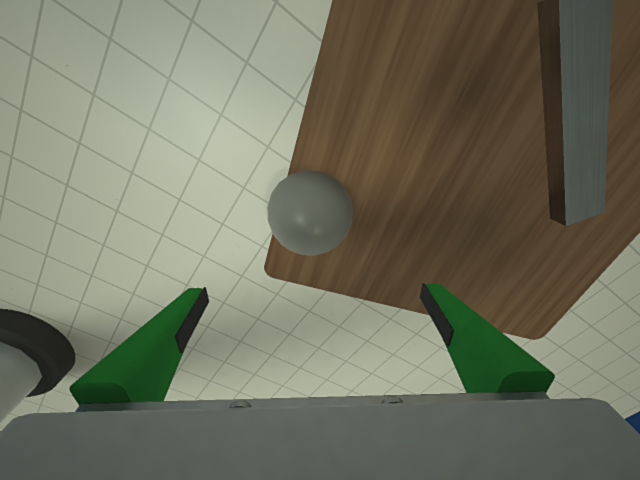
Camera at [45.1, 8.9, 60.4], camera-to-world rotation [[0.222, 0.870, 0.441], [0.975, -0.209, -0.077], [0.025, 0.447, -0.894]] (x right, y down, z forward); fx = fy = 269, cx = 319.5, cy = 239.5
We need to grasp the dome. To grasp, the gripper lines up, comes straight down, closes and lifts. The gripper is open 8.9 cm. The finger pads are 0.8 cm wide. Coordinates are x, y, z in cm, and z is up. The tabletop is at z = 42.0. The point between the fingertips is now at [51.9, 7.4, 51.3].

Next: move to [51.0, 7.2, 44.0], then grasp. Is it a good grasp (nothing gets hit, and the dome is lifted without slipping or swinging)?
No

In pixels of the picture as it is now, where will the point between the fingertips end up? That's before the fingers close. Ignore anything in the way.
[308, 210]
